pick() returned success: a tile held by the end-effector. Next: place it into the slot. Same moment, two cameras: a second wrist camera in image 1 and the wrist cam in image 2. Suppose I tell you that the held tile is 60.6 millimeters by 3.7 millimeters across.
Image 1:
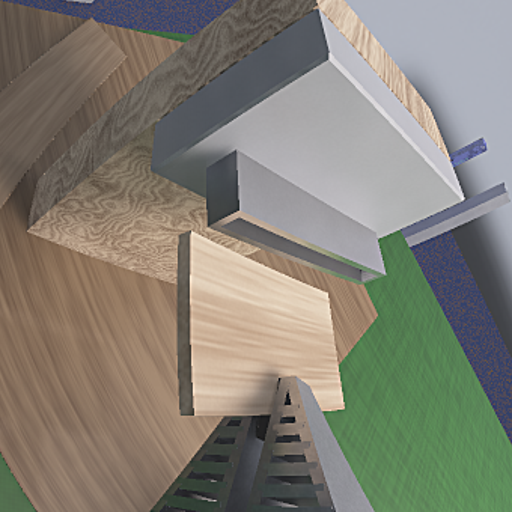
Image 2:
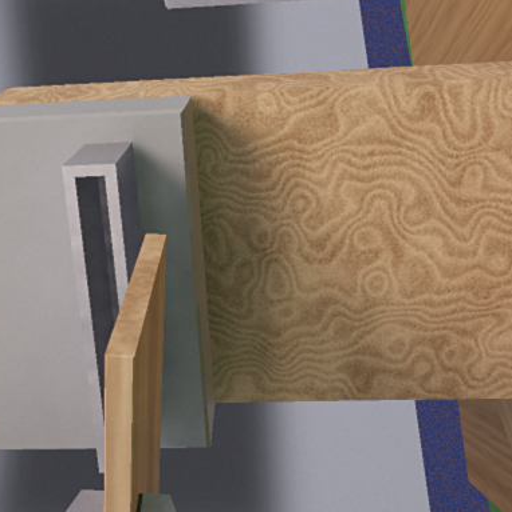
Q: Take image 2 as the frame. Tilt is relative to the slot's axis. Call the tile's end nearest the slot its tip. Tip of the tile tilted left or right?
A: Left
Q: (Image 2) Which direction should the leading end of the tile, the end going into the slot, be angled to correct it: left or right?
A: right
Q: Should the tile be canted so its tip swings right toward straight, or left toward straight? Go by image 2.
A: Right
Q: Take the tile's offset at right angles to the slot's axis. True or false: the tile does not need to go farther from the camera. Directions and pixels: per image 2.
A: True
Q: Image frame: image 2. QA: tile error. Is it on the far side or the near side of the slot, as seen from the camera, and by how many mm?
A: Far side, 5.3 mm
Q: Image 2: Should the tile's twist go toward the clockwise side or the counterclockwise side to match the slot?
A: counterclockwise
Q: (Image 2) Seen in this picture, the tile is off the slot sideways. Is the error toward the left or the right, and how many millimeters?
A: Toward the right, 11.7 mm
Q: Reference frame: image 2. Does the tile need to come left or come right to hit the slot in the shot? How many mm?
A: Left, 11.7 mm
